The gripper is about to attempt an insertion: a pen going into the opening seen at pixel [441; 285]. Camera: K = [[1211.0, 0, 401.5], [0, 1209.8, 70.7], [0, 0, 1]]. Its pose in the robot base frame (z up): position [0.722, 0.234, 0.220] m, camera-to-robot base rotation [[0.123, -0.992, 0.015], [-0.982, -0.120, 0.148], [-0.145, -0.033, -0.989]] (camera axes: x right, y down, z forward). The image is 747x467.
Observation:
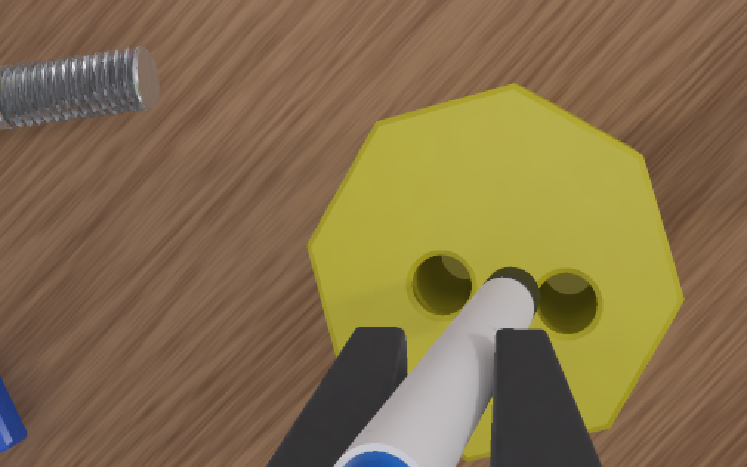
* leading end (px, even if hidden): (512, 294)
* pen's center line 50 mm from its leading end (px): (445, 394)
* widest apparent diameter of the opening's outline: 61 px
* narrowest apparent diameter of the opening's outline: 59 px
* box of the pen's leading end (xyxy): [491, 273, 533, 315]
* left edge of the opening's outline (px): (411, 285)
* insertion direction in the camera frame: [0.14, 0.03, 0.99]
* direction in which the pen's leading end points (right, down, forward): [0.21, -0.01, 0.98]
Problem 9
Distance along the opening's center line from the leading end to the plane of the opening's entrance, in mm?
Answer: Unclear when looking along the axis: about 0 to 12 mm. A side view would help.
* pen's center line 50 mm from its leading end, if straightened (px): (483, 374)
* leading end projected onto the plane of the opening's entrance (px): (515, 286)
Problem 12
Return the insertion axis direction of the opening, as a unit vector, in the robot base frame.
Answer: [0.00, 0.00, -1.00]
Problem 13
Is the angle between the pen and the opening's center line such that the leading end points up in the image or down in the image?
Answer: up
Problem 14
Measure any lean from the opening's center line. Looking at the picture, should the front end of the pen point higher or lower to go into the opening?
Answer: lower
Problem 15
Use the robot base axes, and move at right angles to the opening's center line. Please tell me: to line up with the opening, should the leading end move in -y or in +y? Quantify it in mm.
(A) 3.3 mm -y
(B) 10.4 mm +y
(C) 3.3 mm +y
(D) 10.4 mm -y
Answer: B
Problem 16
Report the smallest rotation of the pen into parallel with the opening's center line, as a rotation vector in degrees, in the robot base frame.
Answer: [4, 3, 0]
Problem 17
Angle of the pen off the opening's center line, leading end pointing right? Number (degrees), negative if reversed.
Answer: +4
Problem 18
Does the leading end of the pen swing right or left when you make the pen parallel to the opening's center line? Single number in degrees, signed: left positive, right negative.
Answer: +4
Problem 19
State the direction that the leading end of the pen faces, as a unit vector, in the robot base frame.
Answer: [0.05, -0.07, -1.00]
